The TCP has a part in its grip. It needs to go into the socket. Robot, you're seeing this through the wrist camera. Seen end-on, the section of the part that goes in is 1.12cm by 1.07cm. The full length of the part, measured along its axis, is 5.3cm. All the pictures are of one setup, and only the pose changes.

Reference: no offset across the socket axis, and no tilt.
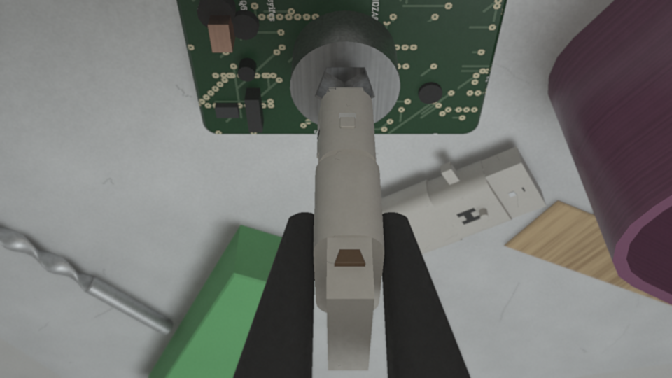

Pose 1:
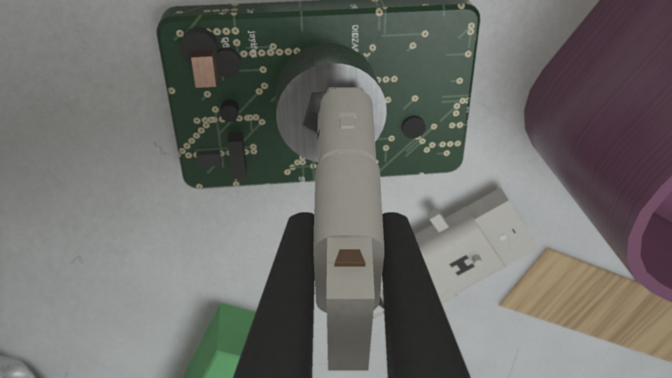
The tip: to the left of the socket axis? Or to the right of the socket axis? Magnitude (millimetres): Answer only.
3.2 mm right
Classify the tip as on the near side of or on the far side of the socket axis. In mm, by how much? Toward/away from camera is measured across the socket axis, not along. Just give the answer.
2.4 mm to the near side
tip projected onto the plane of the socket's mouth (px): (344, 102)

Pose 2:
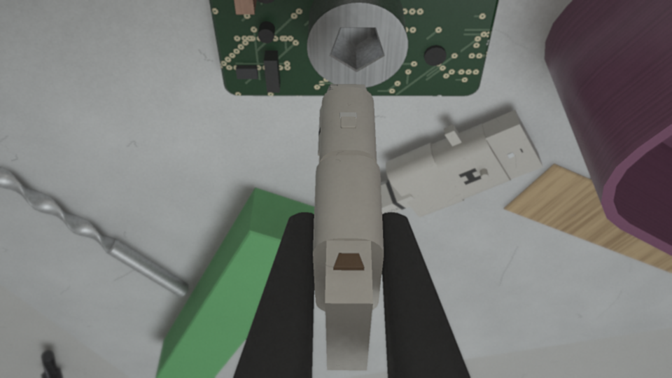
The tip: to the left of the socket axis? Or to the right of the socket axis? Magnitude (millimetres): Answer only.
2.5 mm left
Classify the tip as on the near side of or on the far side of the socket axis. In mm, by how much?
2.0 mm to the near side
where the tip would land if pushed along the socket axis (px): (346, 41)

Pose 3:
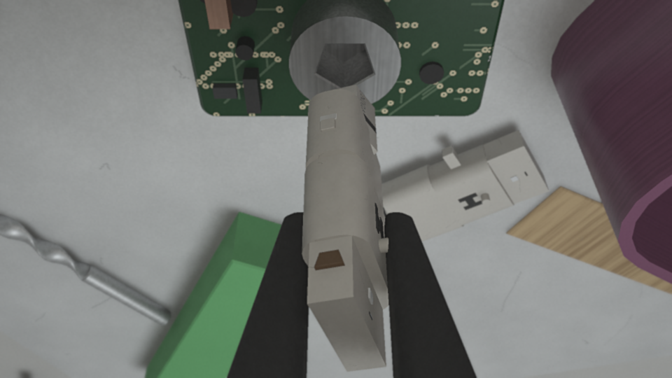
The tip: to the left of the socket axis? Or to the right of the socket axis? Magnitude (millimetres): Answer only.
0.0 mm
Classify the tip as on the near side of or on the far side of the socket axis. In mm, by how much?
4.6 mm to the far side
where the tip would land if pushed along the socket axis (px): (345, 84)

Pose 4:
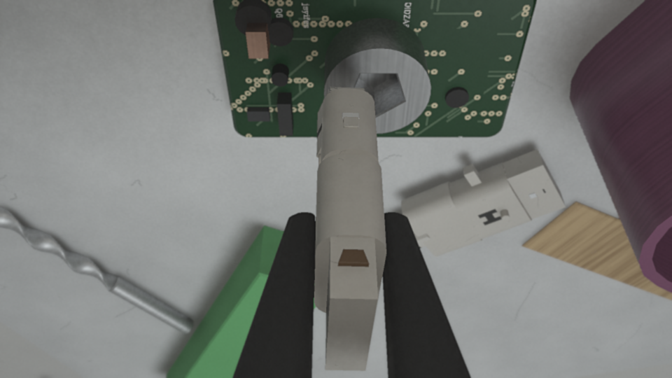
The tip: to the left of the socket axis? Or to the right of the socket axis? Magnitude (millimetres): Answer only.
6.8 mm left
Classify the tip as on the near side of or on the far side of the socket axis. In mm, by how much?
3.6 mm to the near side
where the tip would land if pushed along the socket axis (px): (345, 82)

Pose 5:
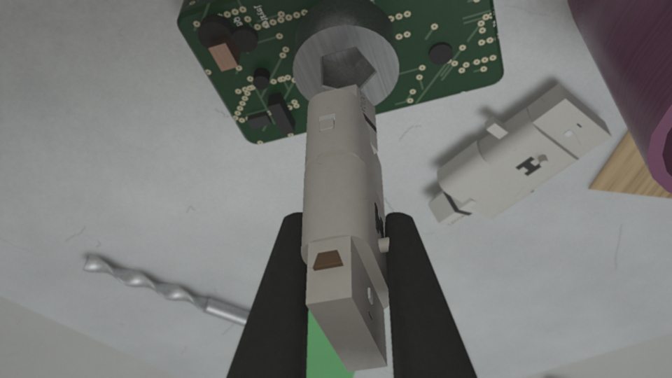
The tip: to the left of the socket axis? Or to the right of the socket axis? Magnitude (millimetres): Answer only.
0.1 mm left
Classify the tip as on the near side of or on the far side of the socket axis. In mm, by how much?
0.0 mm
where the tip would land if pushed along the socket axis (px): (345, 71)

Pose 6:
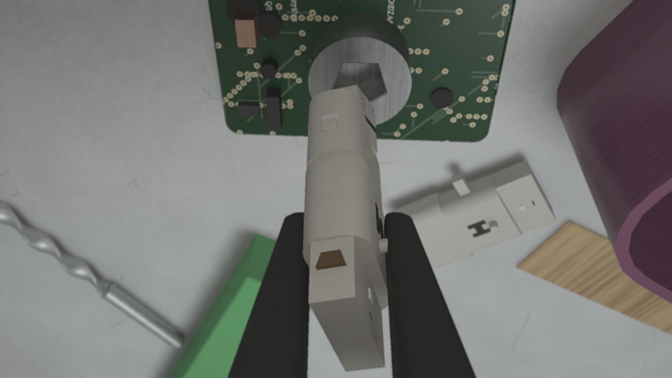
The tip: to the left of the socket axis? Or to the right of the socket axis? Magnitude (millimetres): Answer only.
2.7 mm left
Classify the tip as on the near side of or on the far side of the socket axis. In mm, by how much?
2.7 mm to the near side
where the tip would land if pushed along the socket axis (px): (348, 73)

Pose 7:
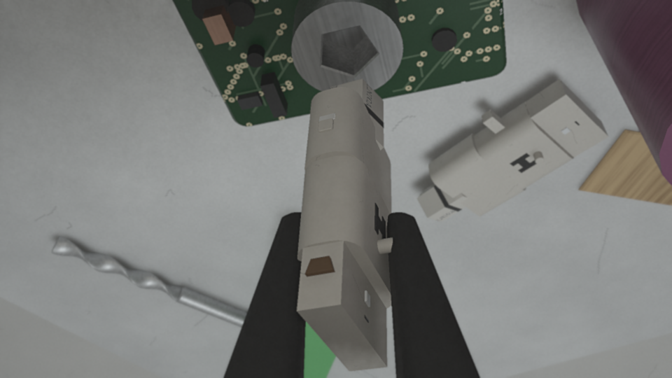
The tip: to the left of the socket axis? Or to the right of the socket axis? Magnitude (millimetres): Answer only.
1.2 mm right
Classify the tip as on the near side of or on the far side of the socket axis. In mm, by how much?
4.8 mm to the far side
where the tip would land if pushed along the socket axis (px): (353, 71)
